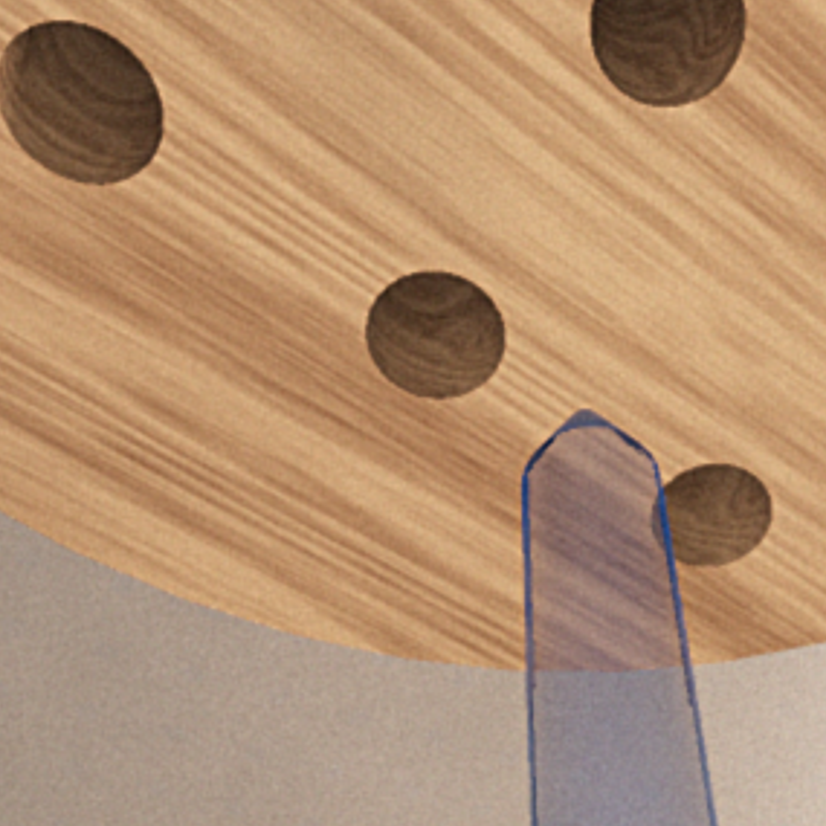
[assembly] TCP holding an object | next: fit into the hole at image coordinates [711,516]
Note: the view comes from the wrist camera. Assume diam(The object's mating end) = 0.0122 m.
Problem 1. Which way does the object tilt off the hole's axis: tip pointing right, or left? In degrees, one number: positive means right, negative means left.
1

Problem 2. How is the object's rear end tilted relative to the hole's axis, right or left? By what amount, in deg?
left, 1°

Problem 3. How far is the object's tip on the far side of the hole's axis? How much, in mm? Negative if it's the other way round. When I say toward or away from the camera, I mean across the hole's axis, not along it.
-18

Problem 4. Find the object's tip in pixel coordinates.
(585, 423)

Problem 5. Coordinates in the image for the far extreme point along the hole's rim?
(719, 565)

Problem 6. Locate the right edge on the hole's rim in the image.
(772, 505)

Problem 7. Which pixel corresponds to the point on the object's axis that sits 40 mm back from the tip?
(613, 714)

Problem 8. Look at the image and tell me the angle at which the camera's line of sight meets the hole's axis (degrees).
34°

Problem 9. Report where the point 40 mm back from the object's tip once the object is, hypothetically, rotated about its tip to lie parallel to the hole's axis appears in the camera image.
(621, 708)

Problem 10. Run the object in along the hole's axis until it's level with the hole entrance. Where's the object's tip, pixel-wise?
(580, 381)

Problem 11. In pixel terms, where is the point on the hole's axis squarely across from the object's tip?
(722, 560)
